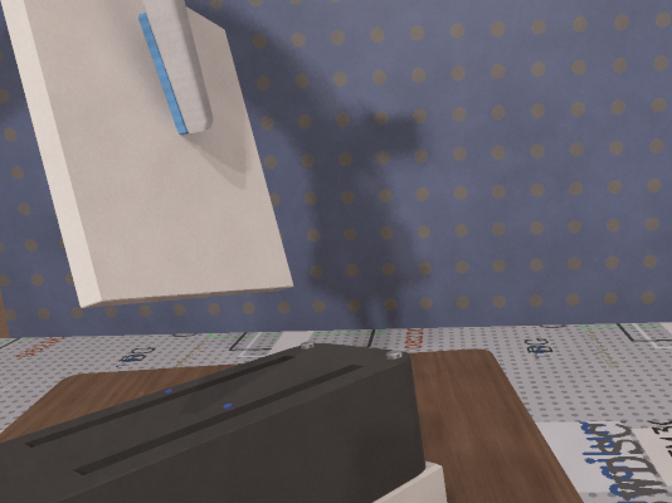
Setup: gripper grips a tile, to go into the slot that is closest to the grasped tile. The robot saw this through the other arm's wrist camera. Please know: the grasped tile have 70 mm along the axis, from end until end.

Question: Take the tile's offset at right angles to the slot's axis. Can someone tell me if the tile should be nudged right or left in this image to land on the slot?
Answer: It should be nudged right.
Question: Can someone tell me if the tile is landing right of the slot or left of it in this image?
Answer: It's landing left of it.
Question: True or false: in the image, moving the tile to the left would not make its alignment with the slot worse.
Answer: False
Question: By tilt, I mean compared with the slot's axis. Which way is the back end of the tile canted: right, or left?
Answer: It's canted left.
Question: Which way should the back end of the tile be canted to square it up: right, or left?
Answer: It should be canted right.
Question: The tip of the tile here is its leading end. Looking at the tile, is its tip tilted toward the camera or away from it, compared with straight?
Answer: toward
